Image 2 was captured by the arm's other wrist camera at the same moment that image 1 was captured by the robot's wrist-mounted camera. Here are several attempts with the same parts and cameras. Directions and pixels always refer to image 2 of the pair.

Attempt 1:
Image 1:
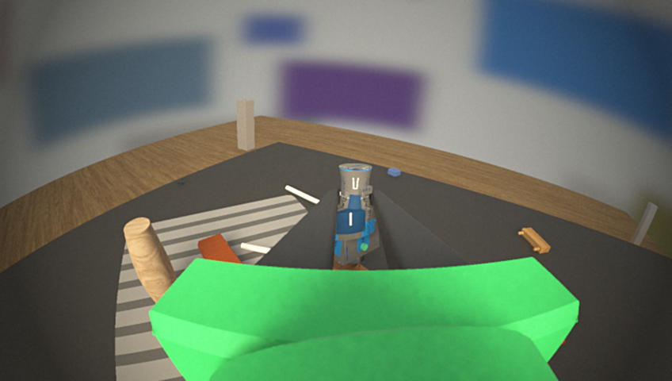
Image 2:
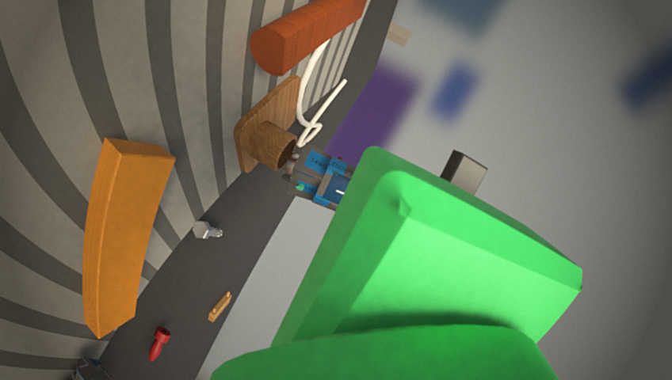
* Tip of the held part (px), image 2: (287, 165)
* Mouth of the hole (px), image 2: (286, 154)
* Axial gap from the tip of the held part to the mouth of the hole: 4.3 mm

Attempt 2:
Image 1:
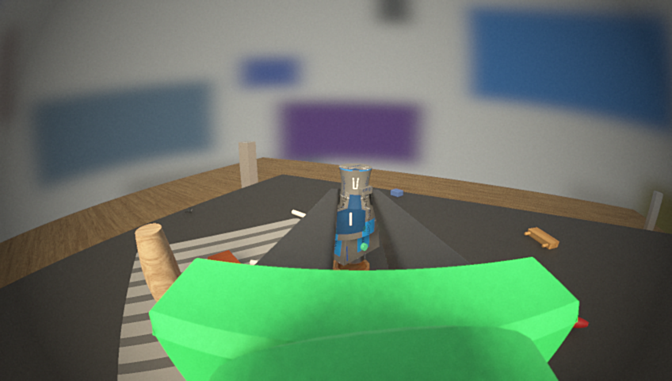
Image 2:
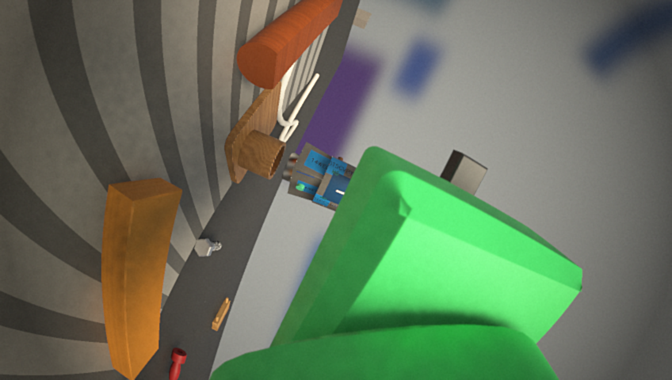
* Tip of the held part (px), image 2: (287, 165)
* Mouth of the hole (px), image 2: (277, 161)
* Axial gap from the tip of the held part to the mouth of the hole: 8.1 mm

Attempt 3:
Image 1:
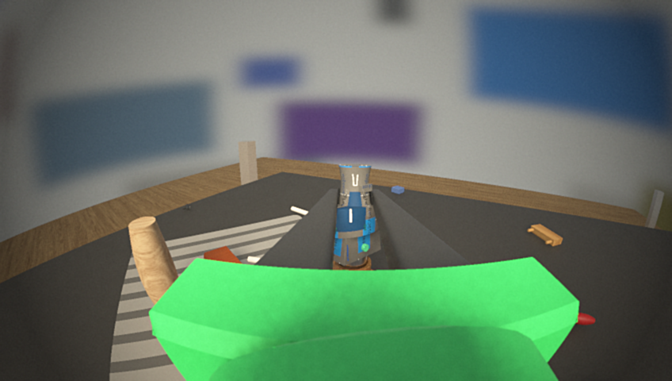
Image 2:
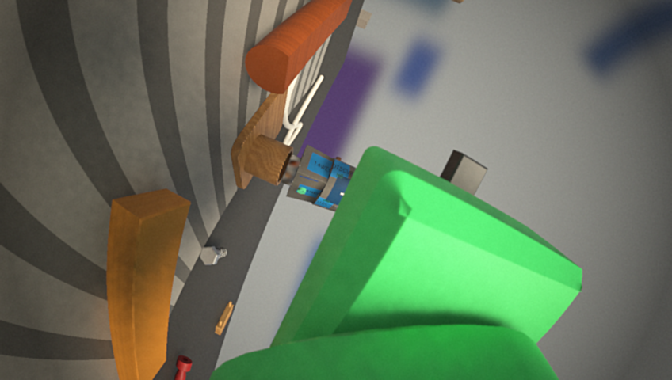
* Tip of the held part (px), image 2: (286, 168)
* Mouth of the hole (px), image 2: (285, 166)
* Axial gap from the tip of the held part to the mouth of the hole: 1.7 mm

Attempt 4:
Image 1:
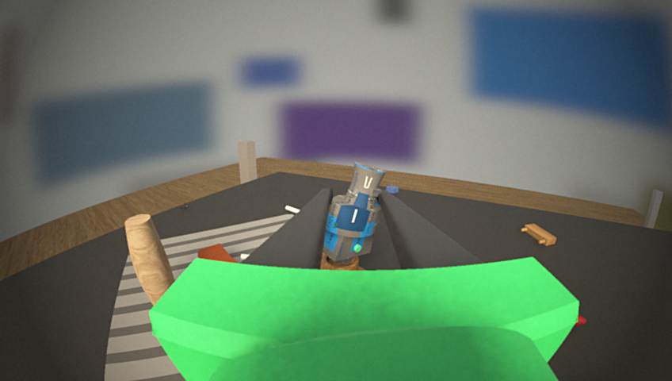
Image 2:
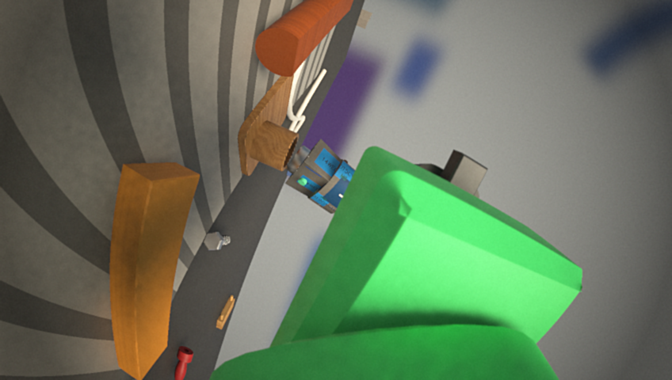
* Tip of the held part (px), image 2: (293, 156)
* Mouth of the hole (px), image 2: (290, 152)
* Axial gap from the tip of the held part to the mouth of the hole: 3.8 mm

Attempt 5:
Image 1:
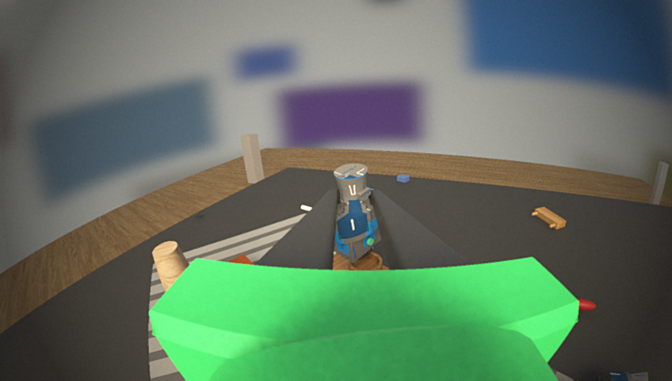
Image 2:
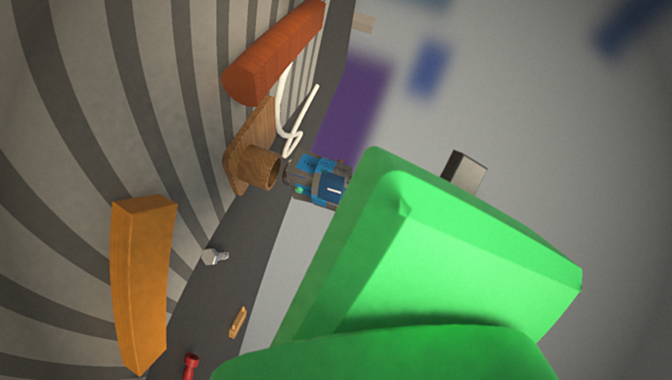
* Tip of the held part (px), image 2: (288, 171)
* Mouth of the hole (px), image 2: (274, 172)
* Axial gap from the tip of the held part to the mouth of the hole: 9.0 mm
